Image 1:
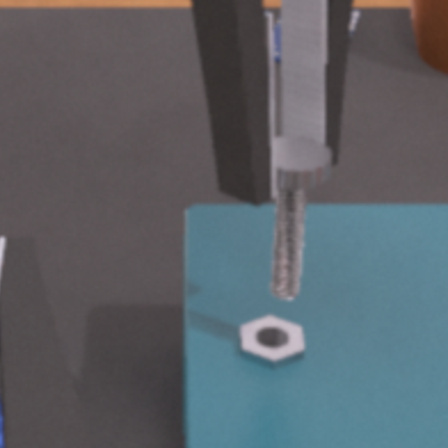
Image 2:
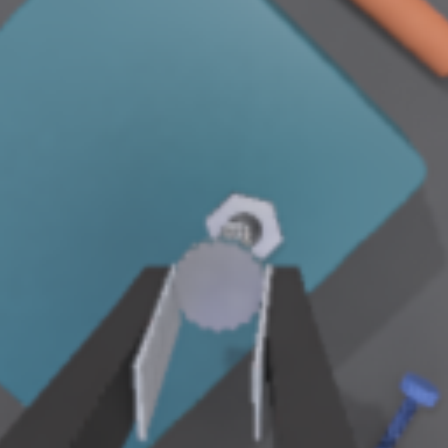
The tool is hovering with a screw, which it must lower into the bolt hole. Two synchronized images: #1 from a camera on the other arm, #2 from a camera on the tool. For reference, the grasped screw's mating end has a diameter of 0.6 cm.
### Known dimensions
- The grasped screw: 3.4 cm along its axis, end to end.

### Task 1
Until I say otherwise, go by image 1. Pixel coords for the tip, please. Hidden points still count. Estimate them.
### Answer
[284, 291]
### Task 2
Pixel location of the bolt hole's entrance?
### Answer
[272, 337]
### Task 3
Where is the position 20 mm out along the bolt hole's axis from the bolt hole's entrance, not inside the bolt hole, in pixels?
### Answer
[276, 263]
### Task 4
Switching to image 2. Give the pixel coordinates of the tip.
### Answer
[235, 236]
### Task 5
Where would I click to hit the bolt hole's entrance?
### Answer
[244, 230]
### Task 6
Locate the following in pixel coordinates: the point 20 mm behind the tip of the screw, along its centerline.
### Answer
[226, 263]
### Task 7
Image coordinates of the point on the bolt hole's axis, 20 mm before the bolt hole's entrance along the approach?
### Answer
[237, 255]
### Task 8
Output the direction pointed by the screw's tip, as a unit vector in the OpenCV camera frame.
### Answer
[0.00, -0.22, 0.98]
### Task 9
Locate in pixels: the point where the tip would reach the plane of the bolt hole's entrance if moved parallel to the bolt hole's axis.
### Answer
[239, 221]
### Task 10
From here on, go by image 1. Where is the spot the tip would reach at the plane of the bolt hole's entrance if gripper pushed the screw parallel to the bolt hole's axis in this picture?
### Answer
[281, 339]
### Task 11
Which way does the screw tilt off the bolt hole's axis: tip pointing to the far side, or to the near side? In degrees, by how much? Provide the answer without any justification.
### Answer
0.4 deg to the near side
